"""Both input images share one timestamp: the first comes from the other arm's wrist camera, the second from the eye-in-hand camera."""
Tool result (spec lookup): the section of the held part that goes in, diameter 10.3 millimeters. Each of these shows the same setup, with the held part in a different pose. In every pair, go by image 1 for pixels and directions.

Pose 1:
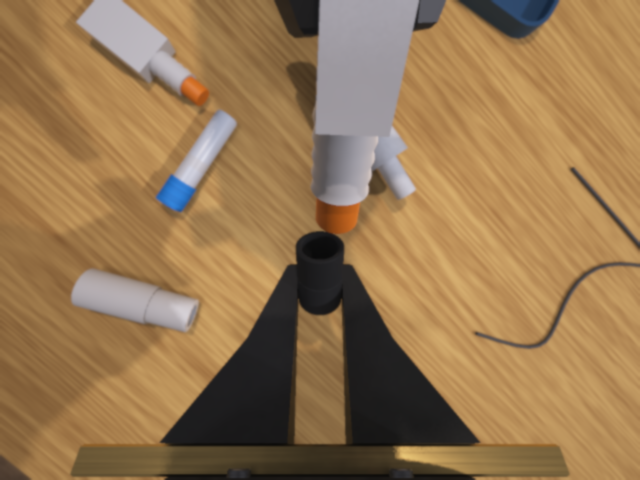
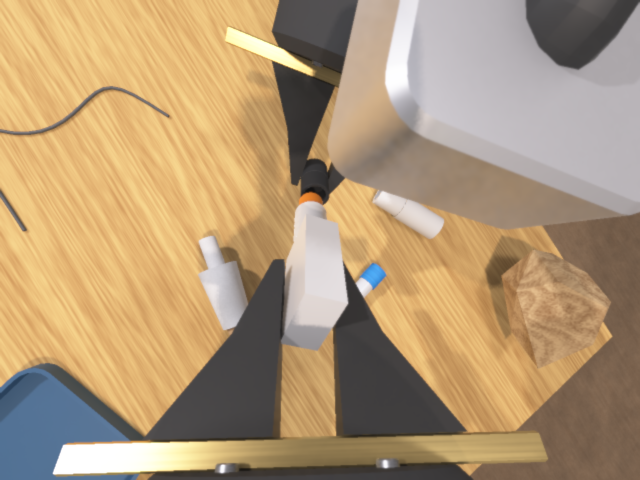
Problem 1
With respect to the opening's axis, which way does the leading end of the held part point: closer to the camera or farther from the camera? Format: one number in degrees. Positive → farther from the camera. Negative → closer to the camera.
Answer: +6

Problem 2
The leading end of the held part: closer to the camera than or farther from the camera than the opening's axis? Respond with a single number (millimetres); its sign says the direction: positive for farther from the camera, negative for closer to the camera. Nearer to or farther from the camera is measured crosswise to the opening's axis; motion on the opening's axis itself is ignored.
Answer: -4.5
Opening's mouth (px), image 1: (319,245)
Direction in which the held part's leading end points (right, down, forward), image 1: [-0.04, 0.69, 0.72]
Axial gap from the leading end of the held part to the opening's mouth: 12.5 mm

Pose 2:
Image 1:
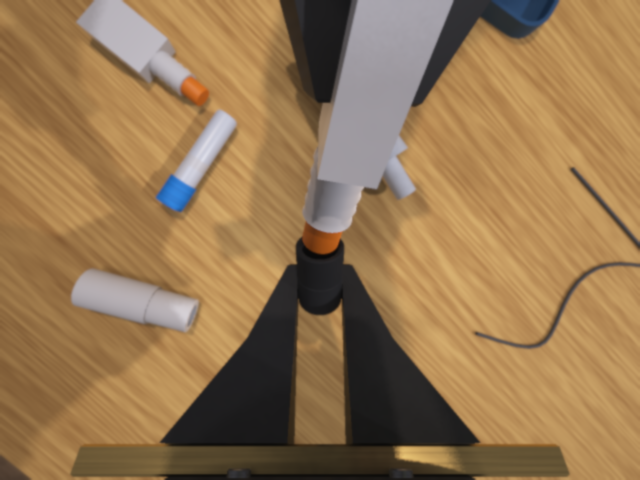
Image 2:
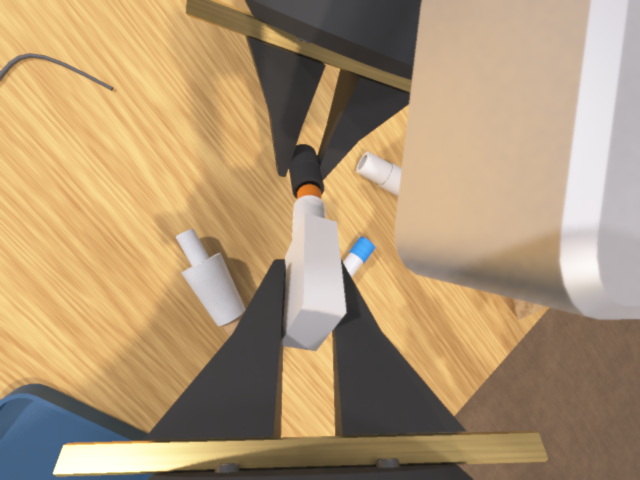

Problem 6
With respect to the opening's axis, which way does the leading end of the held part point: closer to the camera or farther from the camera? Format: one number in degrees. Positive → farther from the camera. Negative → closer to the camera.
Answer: +7

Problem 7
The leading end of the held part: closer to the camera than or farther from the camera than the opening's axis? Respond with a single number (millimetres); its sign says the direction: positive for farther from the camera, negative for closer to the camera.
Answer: 0.0
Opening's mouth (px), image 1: (319,245)
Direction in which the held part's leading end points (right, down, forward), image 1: [-0.19, 0.67, 0.72]
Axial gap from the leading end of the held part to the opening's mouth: 1.9 mm

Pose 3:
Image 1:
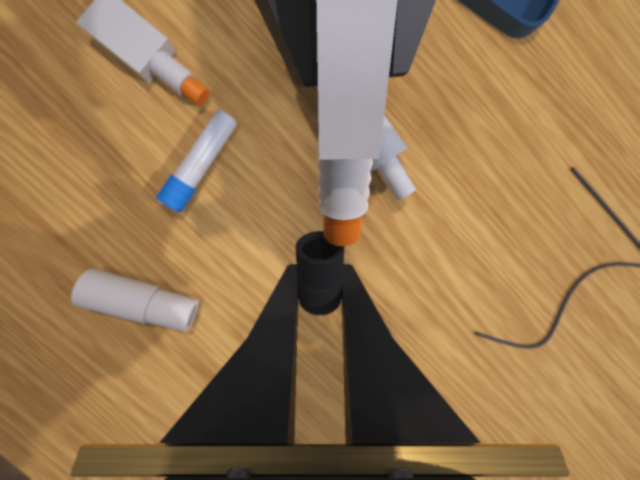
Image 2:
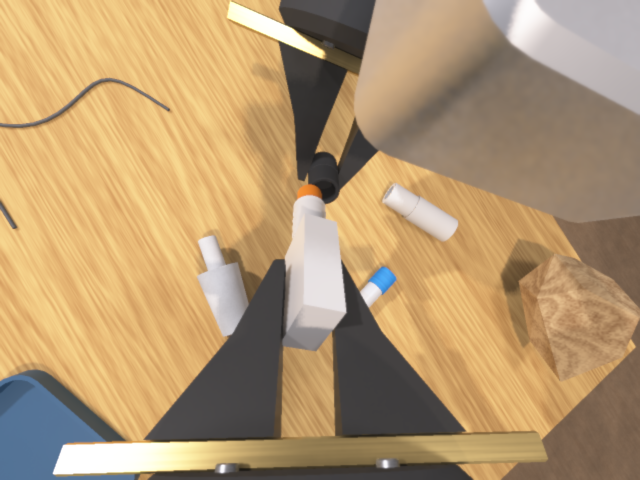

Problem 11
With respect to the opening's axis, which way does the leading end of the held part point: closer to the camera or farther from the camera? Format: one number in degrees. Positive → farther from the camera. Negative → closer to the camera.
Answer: 0

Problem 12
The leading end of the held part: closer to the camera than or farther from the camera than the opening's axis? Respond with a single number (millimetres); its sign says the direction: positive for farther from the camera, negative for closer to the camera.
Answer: +1.7
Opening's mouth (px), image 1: (319,245)
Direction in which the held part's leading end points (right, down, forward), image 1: [0.01, 0.76, 0.64]
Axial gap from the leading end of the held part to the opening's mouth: 2.8 mm

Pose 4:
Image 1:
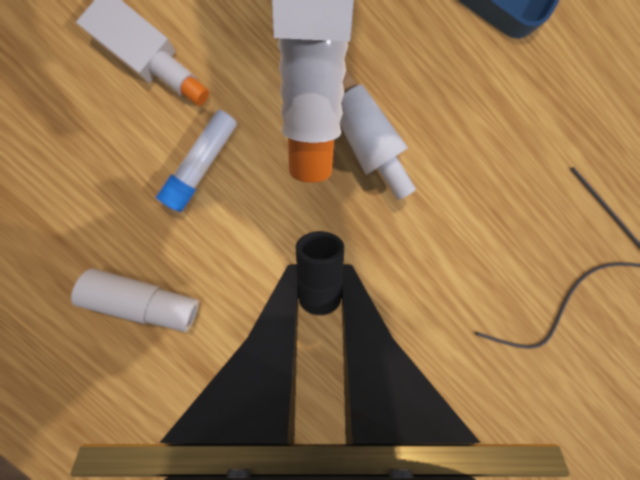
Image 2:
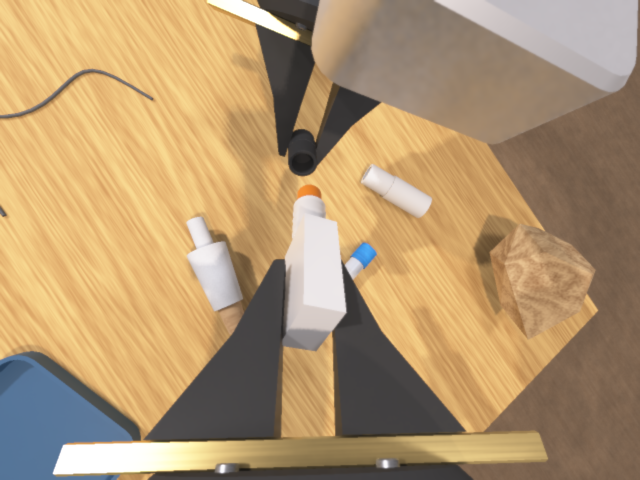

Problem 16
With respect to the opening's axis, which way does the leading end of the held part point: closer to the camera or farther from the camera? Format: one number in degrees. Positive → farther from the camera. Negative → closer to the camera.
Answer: -1

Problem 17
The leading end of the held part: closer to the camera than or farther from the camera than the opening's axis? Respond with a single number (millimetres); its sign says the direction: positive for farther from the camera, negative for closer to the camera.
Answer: +0.6
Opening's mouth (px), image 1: (319,245)
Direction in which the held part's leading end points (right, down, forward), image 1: [-0.04, 0.78, 0.63]
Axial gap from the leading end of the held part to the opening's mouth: 22.9 mm
